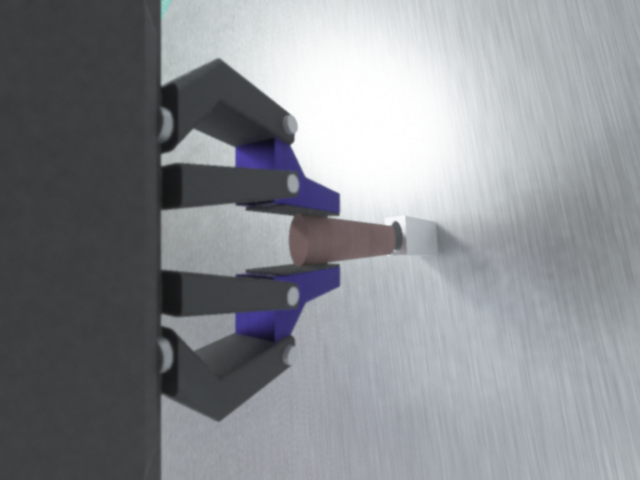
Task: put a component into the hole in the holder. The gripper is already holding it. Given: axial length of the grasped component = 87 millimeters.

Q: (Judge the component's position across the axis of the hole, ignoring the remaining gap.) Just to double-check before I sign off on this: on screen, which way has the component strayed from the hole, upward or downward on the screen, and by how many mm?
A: Downward, 2.6 mm

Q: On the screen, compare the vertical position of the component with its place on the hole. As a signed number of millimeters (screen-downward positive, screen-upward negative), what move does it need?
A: -2.6 mm

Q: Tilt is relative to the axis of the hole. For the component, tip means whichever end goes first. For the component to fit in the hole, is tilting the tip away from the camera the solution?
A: No

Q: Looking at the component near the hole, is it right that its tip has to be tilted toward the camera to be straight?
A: Yes

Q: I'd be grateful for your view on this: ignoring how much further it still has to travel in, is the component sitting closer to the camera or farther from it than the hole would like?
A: farther

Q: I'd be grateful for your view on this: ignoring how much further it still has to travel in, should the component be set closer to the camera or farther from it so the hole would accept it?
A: closer

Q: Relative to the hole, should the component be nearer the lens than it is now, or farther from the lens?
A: Nearer

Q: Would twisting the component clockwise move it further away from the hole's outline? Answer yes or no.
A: Yes
